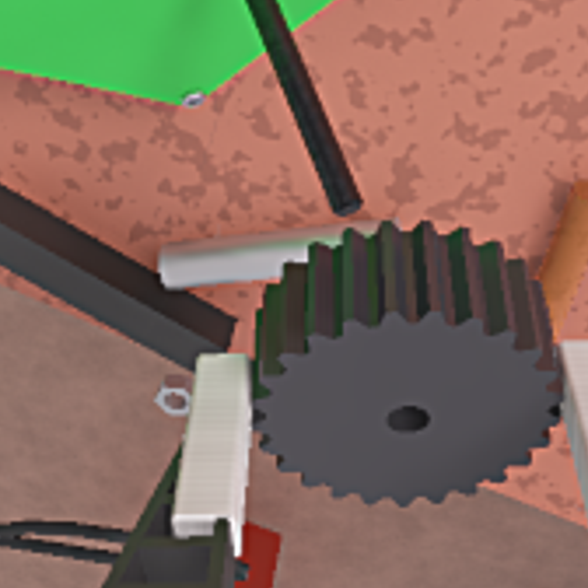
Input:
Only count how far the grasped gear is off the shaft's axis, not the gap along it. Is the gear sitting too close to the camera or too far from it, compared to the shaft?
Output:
Too close
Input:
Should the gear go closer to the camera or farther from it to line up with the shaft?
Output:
Farther
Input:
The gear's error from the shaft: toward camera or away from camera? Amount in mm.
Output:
Toward camera, 4.1 mm.
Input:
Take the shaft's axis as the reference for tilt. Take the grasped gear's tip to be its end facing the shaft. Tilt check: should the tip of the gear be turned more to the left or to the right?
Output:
left
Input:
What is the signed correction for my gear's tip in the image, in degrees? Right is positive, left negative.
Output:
-14°
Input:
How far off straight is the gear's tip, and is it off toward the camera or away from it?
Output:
32°, away from the camera
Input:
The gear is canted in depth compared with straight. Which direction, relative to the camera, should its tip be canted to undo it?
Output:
Toward the camera
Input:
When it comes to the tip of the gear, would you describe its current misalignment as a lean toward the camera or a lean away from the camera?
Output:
Away
